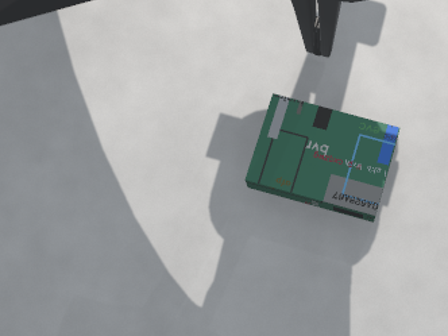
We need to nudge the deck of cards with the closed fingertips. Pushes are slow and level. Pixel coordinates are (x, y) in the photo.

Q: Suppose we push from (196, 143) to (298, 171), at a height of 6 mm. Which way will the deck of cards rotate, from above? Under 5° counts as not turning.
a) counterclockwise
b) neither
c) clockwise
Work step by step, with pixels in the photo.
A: In the photo, it goes mostly right.
The center of mass is at (323, 157).
The push's line passes below the center of mass.
Pushing right, below the center of mass, turns it counterclockwise.
Answer: a
